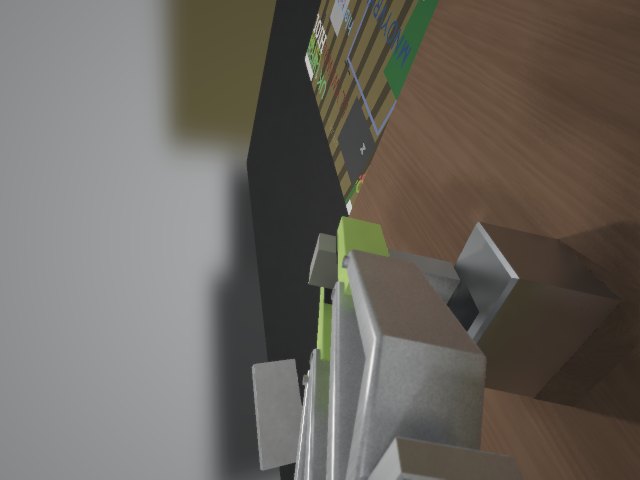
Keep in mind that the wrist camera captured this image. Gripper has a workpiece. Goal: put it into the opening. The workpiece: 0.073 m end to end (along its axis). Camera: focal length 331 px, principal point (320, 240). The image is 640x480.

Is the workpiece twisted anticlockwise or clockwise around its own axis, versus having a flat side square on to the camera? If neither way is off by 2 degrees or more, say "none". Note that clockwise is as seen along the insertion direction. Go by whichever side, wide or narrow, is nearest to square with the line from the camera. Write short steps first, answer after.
Across its tip, its midline runs from (438, 302) to (455, 271)
Square to the camera, that would run from (442, 307) to (450, 266)
So it's rolled about 34° clockwise
Answer: Clockwise

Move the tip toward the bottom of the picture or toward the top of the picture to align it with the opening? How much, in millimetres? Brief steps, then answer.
Tip at (446, 287), opening at (458, 317)
Gap along the axis ≈ 0.9 mm
Pushed straight in, it lands at (448, 287)
Its miss has a component of 27.5 px toward the top of the picture
Scale that way ≈ 1.96 px/mm
Offset = 27.5 / 1.96 = 14.0 mm
Answer: 14.0 mm down

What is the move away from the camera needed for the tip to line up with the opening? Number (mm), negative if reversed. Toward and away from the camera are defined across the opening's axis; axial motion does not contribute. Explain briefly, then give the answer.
Tip at (446, 287), opening at (458, 317)
Gap along the axis ≈ 0.9 mm
Pushed straight in, it lands at (448, 287)
Its miss has a component of 14.9 px further from the camera
Scale that way ≈ 0.9 px/mm
Offset = 14.9 / 0.9 = 16.6 mm
Answer: -16.6

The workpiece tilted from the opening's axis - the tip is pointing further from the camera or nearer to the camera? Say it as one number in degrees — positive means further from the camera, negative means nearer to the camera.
3

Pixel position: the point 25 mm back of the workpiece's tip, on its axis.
(402, 277)

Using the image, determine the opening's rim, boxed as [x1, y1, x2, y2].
[441, 280, 479, 356]

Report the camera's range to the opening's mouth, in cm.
17.8 cm

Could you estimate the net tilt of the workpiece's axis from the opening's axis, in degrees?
3
